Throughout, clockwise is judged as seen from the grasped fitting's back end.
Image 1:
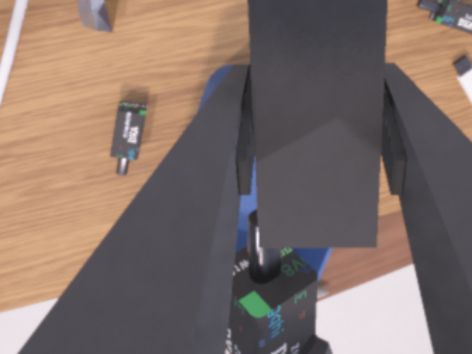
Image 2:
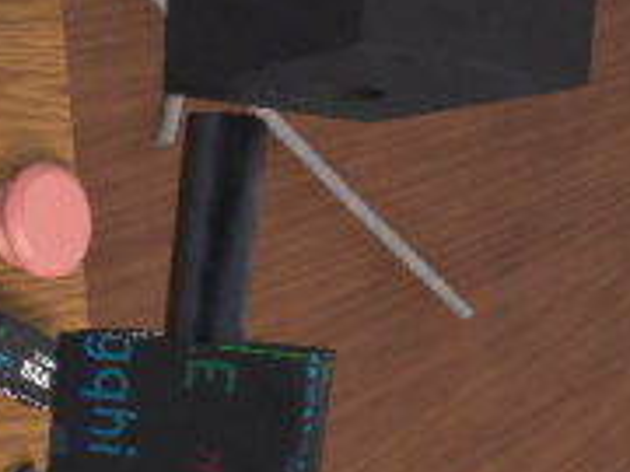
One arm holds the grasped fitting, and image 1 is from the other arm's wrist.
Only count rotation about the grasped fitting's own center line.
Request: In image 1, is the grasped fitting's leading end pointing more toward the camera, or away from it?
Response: toward
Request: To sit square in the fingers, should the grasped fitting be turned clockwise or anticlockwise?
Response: clockwise
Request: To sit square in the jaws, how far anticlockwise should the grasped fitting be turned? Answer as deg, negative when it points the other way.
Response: -16.1
